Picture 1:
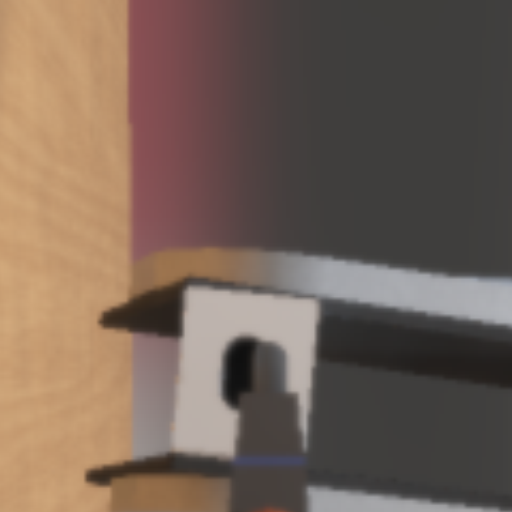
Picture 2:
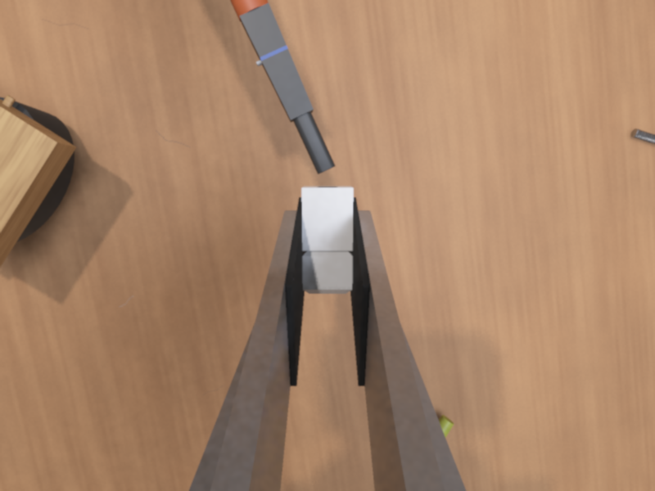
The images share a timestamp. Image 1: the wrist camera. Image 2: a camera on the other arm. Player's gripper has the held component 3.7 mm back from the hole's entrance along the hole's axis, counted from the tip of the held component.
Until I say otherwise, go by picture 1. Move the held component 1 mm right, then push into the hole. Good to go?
No. That move goes the wrong way. Tilt the held component's rear end 3 deg right and 25 deg toward the top of the picture, pivoting on its leading end. Turn it 6 deg clockwise, as seen from its rear end. Move the held component 1 mm left. Then push it straight in.
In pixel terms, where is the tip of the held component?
[269, 371]
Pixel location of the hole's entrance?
[245, 374]
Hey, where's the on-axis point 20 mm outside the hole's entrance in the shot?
[259, 331]
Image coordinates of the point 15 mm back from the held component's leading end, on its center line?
[269, 445]
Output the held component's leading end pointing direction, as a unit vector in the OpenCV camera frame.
[0.01, -0.47, 0.88]
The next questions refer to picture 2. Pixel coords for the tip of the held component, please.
[326, 170]
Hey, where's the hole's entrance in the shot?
[327, 186]
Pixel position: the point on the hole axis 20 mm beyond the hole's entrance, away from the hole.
[327, 94]
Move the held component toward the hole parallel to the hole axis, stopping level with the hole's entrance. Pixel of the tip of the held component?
[326, 187]
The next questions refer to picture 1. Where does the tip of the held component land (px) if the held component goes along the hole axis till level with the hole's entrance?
[266, 378]
